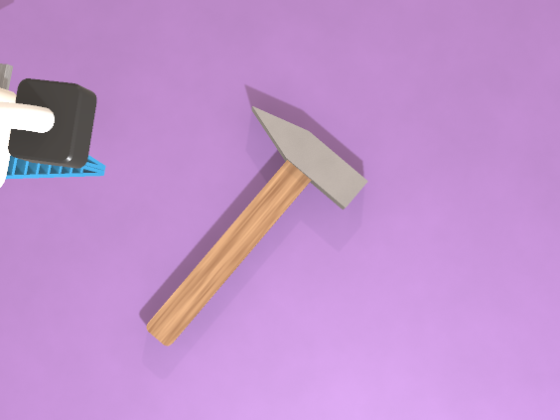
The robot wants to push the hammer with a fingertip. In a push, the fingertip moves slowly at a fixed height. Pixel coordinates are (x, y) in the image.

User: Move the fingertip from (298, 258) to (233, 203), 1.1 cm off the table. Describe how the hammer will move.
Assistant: It slides, and turns clockwise by about 35° (seen from above).
